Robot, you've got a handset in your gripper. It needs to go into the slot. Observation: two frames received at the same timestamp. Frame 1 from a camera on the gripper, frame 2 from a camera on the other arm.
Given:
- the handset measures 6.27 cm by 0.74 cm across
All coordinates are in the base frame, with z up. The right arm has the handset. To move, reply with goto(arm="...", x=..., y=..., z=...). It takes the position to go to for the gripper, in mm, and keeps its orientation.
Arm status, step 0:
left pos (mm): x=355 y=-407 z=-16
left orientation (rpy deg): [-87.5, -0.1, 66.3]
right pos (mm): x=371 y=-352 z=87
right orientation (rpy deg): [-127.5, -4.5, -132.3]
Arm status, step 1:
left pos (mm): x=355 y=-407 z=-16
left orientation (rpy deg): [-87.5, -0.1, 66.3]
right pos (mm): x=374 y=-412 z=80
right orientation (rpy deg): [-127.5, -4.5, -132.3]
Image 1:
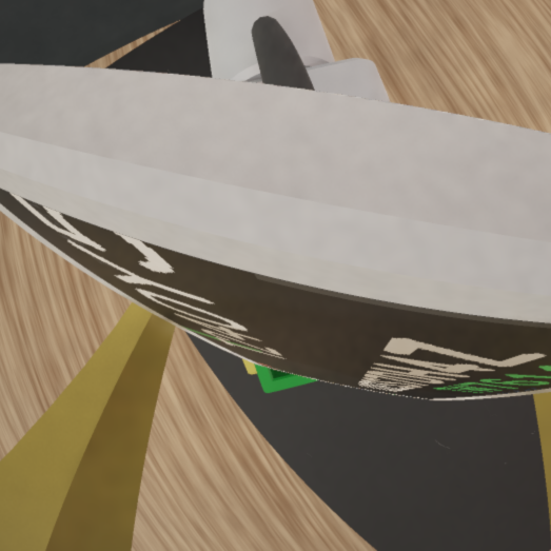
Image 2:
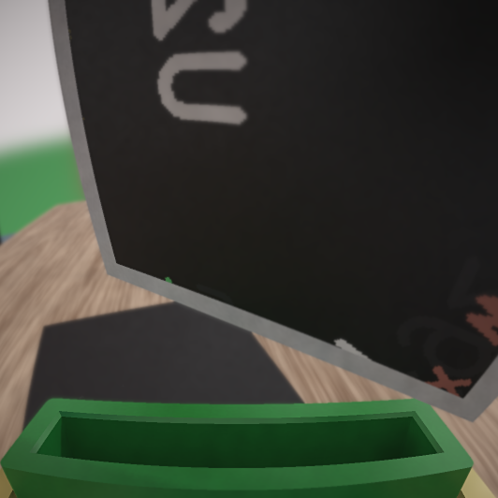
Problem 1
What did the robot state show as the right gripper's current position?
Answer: x=374 y=-412 z=80
